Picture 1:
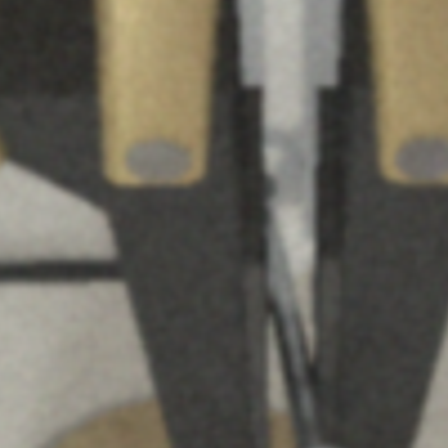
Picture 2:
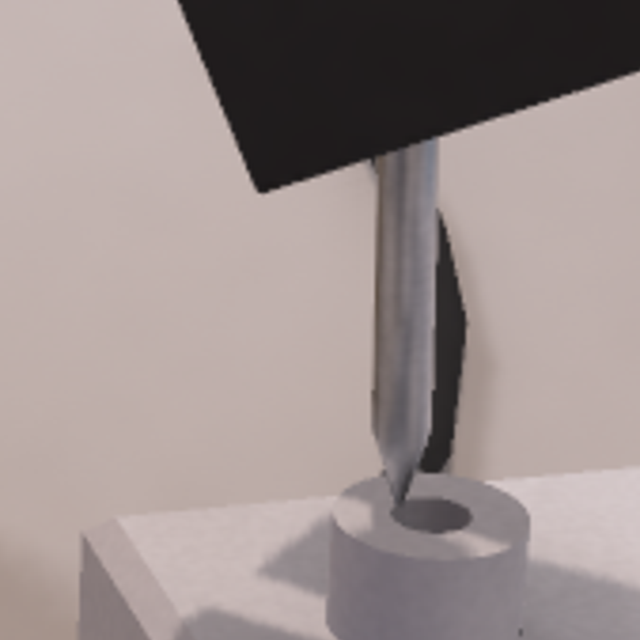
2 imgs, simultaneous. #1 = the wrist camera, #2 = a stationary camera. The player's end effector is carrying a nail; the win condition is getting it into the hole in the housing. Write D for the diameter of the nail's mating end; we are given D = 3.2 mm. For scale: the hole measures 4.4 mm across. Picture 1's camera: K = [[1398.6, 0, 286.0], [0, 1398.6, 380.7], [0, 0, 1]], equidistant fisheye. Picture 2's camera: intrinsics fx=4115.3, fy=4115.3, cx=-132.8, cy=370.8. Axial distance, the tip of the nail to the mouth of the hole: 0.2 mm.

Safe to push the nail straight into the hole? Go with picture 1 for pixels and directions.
No. Tilt the nail's tail end 6° left, pivoting on its tip. Move the nail 1.9 mm to the near side. Then slide it straight in.
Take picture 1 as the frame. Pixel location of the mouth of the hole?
(260, 186)
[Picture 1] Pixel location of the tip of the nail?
(261, 201)
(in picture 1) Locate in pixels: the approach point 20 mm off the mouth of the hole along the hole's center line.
(258, 262)
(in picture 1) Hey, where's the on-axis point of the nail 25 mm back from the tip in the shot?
(282, 299)
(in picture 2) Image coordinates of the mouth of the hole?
(431, 515)
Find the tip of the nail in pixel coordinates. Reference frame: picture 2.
(399, 503)
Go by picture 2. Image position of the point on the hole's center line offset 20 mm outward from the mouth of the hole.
(458, 169)
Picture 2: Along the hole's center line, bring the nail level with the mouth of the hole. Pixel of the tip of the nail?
(399, 506)
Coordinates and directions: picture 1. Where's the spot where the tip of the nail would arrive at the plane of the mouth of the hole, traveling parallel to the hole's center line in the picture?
(261, 201)
